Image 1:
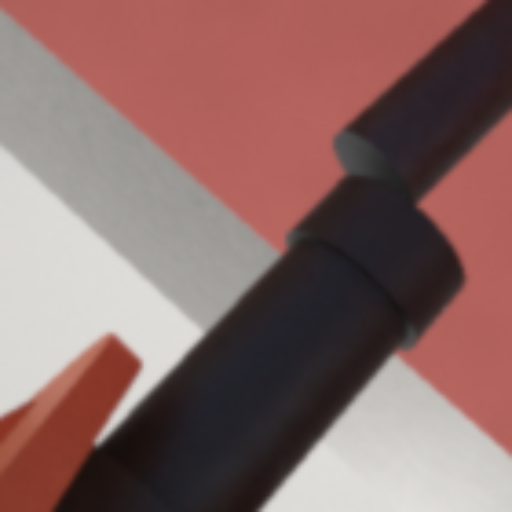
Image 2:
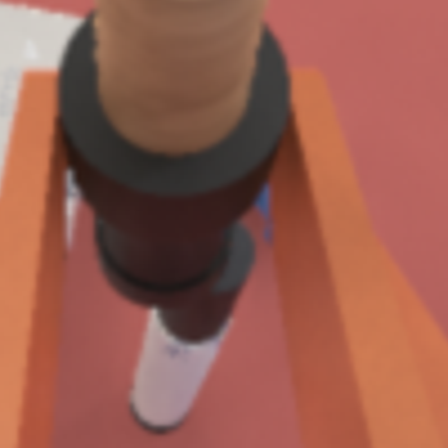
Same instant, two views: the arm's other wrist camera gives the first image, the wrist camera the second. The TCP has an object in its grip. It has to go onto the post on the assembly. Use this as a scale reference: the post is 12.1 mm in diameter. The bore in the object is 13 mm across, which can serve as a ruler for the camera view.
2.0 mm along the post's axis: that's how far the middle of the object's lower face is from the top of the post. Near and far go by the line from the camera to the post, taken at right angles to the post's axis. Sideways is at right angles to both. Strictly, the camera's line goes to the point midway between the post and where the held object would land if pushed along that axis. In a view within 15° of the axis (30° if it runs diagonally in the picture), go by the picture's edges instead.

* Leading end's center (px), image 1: (401, 233)
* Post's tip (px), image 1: (372, 174)
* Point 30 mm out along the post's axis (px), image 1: (171, 363)
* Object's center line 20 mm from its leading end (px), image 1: (282, 365)
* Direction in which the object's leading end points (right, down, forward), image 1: [0.61, -0.67, 0.43]
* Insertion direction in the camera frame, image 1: [0.64, -0.64, 0.43]
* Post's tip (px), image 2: (213, 250)
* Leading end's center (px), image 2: (162, 244)
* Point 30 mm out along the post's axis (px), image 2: (239, 175)
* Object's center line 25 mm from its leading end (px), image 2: (166, 183)
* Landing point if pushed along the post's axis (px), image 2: (161, 249)
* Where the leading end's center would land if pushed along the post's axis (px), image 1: (412, 222)
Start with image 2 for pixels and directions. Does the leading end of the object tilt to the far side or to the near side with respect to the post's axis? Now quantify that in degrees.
Far side, 1°
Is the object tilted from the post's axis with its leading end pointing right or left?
Right
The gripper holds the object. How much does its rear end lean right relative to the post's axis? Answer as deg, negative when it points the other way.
-2
